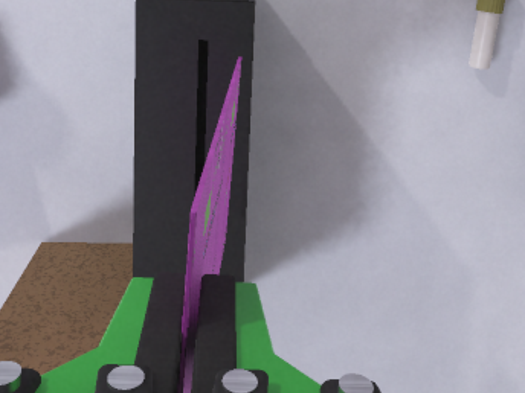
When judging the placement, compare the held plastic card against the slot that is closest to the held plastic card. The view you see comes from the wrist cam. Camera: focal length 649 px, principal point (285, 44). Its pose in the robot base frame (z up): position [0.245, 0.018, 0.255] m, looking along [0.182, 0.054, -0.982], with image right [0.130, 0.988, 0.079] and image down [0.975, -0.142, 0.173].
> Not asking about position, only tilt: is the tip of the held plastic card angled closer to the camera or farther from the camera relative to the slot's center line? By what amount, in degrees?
4 deg closer
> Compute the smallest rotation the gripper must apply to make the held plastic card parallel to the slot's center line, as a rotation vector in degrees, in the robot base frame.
[-5, -3, 0]
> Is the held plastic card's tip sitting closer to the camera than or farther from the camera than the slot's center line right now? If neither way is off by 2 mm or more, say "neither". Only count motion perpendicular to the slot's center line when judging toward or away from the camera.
neither
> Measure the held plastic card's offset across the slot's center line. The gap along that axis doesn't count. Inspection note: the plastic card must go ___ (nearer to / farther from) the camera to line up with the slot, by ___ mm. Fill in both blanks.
Nearer to, 1.2 mm
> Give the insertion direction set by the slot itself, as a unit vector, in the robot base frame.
[0.00, 0.00, -1.00]
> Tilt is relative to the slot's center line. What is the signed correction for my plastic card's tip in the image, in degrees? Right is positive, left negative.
-5°
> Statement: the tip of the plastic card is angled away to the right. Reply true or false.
true
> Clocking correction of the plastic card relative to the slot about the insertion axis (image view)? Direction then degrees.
CCW 3 deg
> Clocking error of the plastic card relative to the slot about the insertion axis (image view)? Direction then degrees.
CW 3 deg
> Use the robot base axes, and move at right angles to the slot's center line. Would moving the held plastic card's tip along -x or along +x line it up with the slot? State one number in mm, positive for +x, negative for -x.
-3.2
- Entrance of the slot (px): (200, 134)
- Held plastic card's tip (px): (231, 150)
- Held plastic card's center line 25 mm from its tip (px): (222, 191)
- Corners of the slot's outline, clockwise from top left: (198, 39), (208, 40), (202, 225), (193, 225)
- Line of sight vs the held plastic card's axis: 23 deg
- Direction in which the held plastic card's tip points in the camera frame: [0.01, -0.23, 0.97]
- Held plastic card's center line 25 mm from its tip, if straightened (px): (231, 185)
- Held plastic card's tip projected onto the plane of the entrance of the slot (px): (232, 140)
